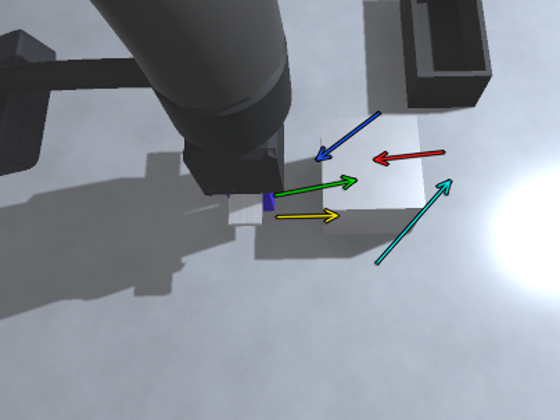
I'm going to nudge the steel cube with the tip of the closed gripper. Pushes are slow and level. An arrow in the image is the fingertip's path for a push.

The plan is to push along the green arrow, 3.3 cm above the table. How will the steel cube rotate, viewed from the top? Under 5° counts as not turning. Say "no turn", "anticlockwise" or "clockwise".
no turn
